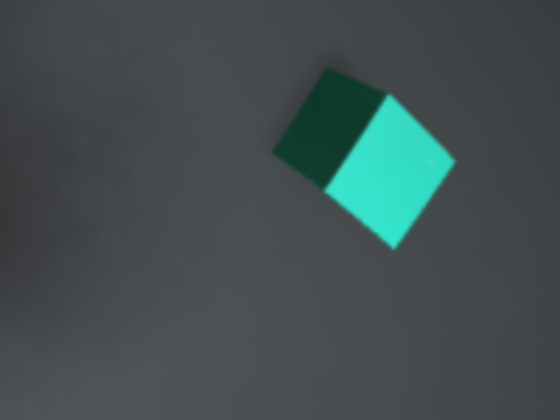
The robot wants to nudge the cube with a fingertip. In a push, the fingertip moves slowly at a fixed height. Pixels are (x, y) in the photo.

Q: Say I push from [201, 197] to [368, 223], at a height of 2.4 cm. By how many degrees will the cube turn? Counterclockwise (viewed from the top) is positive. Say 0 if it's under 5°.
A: 17
